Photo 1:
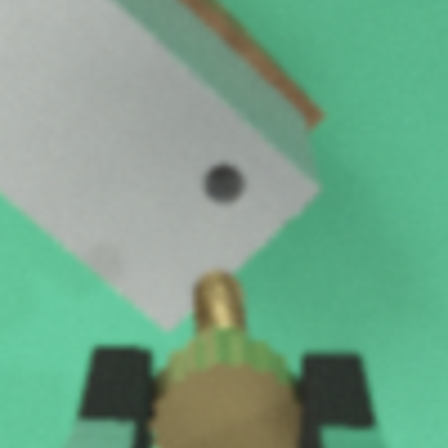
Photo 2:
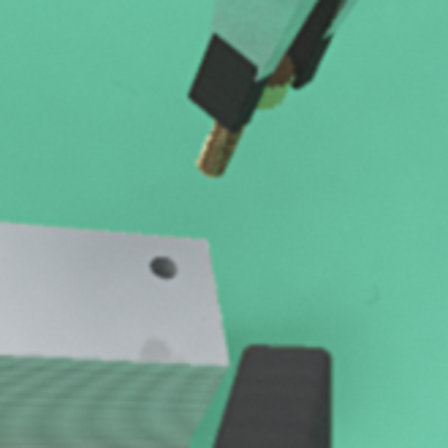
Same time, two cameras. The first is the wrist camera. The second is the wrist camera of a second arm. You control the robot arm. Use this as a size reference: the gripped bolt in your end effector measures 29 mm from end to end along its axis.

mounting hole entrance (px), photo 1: (224, 184)
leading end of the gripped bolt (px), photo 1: (217, 291)
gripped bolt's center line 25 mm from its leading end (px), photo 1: (226, 406)
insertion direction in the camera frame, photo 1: [0.06, -0.35, 0.94]
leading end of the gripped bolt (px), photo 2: (210, 168)
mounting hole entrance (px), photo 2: (164, 267)
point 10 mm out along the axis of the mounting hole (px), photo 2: (177, 237)
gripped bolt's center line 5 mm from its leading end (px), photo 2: (218, 150)
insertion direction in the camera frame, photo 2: [-0.38, 0.70, 0.60]
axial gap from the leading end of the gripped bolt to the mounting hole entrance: 3.24 cm
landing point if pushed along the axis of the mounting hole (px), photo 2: (163, 271)
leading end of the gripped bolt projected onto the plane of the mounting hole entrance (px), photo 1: (218, 188)
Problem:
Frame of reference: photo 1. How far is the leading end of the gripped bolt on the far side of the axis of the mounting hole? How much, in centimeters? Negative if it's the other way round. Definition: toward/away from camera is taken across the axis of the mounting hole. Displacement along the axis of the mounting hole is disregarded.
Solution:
0.06
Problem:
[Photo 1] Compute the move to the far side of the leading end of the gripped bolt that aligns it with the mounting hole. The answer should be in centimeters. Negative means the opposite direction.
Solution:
-0.06
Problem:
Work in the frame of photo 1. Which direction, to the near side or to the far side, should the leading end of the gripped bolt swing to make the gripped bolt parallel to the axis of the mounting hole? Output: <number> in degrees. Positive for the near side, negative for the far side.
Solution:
0.8
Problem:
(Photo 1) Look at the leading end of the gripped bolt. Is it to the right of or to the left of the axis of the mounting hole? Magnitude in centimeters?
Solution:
left, 0.08 cm
